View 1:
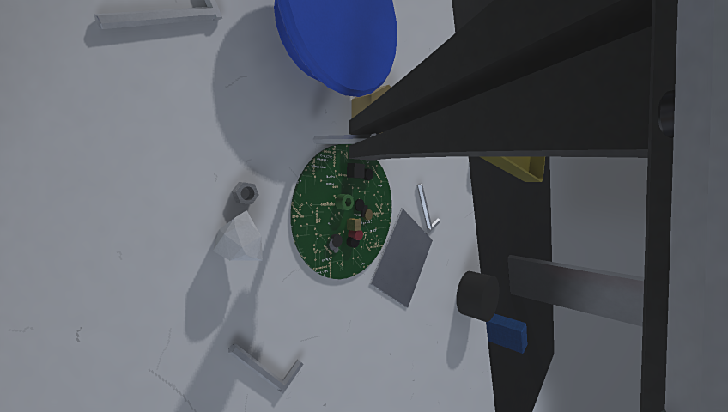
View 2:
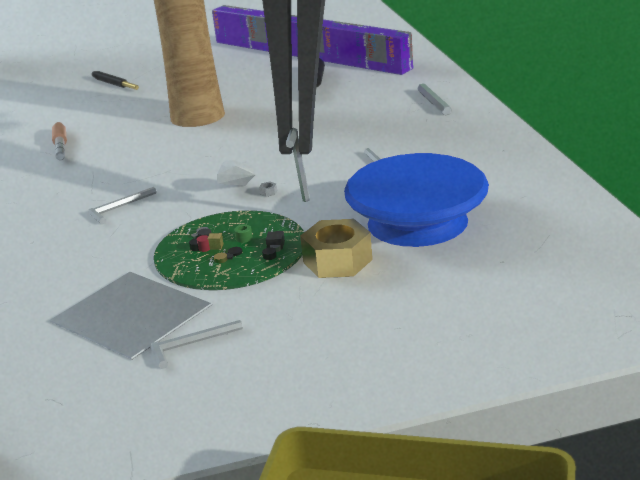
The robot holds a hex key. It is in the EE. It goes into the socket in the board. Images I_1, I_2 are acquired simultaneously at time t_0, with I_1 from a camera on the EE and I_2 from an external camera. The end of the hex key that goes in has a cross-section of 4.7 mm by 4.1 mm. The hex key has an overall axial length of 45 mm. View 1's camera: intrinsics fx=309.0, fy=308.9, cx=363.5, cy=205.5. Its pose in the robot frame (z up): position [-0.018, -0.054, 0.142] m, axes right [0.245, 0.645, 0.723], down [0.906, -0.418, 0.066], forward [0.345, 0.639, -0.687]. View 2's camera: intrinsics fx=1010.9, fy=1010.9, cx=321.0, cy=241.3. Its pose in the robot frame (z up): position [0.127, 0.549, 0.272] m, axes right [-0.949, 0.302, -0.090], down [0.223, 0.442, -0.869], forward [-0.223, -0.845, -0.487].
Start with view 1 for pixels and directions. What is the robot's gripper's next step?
Tilt the hex key's back end 4.1° up in the image, pivoting on its tip. Shift the hex key 34.6 mm down in the image and 24.6 mm away from the camera. Then slide it straight in.
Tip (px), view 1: (316, 140)
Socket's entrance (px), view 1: (348, 202)
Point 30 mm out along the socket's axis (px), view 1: (387, 205)
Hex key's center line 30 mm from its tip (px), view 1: (356, 139)
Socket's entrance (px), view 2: (242, 228)
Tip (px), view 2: (306, 200)
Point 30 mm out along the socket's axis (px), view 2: (235, 179)
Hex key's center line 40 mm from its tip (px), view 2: (294, 136)
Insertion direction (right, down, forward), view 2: [0.09, 0.87, 0.49]
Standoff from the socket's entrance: 2.2 mm
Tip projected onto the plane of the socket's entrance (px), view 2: (306, 204)
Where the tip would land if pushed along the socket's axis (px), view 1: (313, 140)
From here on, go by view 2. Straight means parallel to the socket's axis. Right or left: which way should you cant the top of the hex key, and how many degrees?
Right, 4.1 degrees
